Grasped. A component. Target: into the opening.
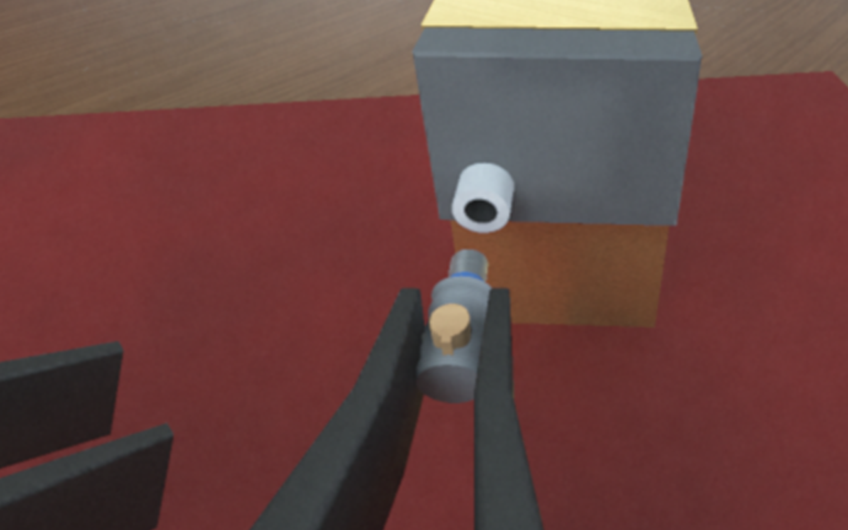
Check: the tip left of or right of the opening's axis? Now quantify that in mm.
0 mm
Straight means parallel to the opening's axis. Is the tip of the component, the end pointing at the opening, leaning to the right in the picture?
No
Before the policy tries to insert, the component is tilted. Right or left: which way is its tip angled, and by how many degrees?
Left, 2 degrees
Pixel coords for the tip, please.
(469,261)
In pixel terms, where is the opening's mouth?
(480,211)
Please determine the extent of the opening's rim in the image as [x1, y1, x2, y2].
[463, 198, 497, 223]
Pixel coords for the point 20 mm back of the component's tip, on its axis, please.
(458,337)
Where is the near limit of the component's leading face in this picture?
(472,249)
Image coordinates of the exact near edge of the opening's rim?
(483,198)
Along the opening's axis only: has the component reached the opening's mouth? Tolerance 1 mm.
No
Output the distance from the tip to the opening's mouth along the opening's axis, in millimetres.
17
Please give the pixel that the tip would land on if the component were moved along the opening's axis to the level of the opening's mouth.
(480,211)
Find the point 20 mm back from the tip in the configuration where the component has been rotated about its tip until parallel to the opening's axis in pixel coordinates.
(453,336)
